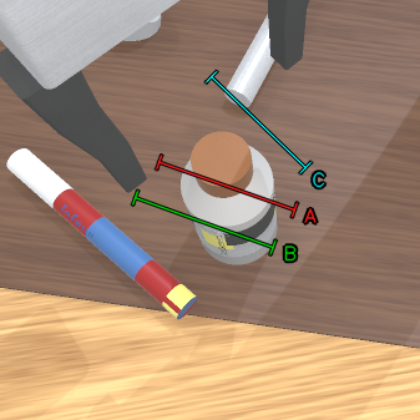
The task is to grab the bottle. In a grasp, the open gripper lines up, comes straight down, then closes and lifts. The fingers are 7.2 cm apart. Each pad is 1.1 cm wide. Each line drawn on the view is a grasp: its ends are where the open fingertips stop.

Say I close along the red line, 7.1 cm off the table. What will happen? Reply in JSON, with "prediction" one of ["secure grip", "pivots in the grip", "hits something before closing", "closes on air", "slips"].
{"prediction": "secure grip"}
